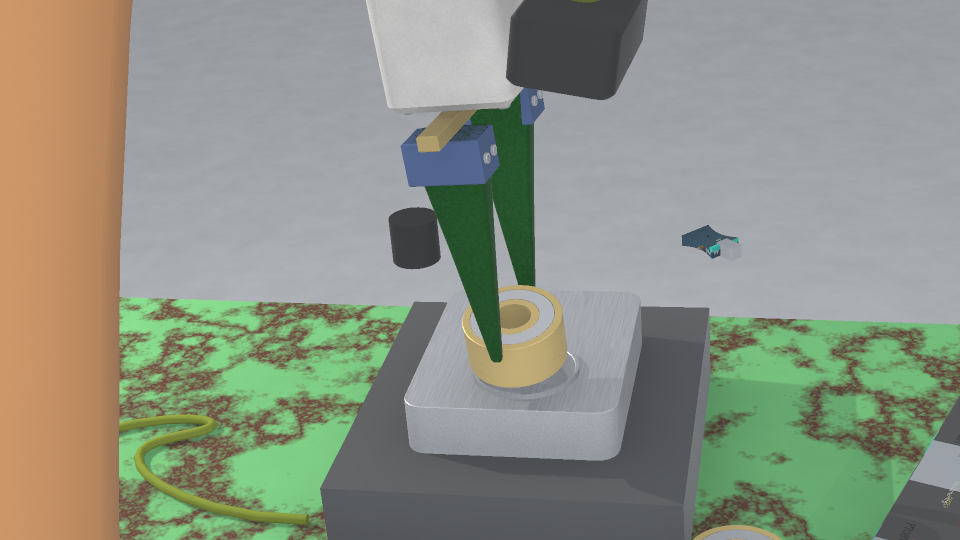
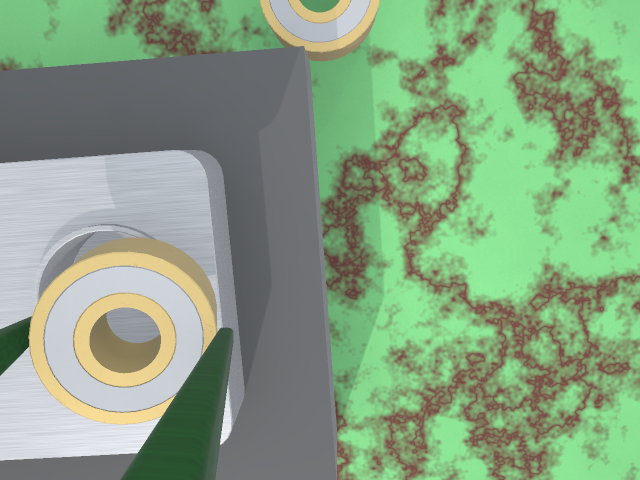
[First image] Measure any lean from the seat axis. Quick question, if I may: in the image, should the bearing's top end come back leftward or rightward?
It should come back 4° rightward.

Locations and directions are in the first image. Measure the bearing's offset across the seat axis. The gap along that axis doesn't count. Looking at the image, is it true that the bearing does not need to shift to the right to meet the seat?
No

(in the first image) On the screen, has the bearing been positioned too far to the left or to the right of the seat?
It has been positioned too far to the left.

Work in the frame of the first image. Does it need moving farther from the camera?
Yes.

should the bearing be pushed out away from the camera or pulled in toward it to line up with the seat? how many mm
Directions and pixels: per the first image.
pushed out away from the camera, 12.6 mm

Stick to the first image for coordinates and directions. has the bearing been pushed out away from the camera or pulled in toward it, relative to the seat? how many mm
pulled in toward the camera, 12.6 mm

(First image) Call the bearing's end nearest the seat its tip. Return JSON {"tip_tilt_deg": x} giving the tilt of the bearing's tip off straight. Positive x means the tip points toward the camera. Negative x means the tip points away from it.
{"tip_tilt_deg": -11}

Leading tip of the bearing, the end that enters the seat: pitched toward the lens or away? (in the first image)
Away

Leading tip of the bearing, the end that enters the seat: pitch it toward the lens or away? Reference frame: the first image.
Toward the lens
